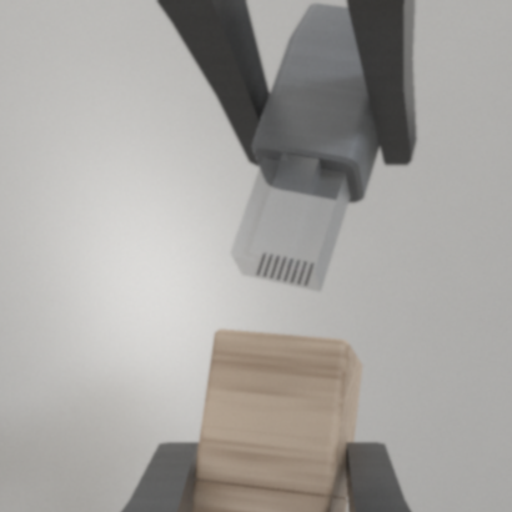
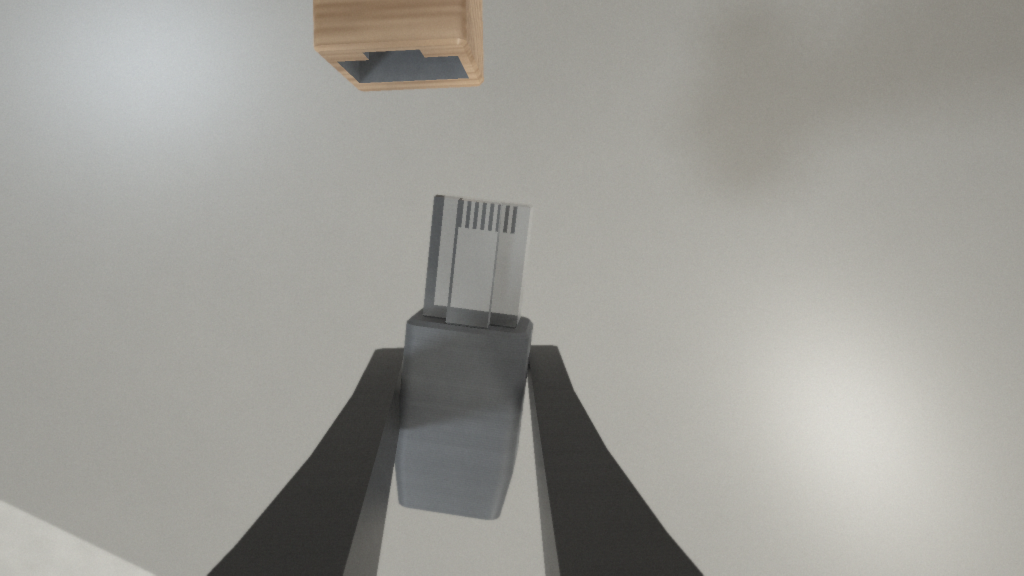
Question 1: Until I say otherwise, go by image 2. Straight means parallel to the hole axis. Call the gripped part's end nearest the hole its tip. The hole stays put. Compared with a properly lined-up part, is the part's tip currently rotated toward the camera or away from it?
The tip is rotated 9° toward the camera.

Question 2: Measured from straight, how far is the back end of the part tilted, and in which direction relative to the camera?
9°, away from the camera

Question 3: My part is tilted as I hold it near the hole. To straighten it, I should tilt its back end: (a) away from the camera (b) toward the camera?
b

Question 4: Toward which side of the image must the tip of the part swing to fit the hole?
Left

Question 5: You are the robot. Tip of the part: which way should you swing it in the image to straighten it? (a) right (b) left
b

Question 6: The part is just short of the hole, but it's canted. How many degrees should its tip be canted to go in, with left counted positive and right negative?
+7°

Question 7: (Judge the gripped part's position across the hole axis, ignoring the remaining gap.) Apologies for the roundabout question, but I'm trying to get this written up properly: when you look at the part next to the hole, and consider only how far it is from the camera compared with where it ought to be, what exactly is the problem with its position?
It's too far from the camera

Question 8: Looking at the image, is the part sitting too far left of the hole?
No

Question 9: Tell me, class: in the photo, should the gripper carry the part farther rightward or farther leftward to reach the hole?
It should carry it farther leftward.

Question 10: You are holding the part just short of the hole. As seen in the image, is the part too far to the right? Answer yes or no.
Yes
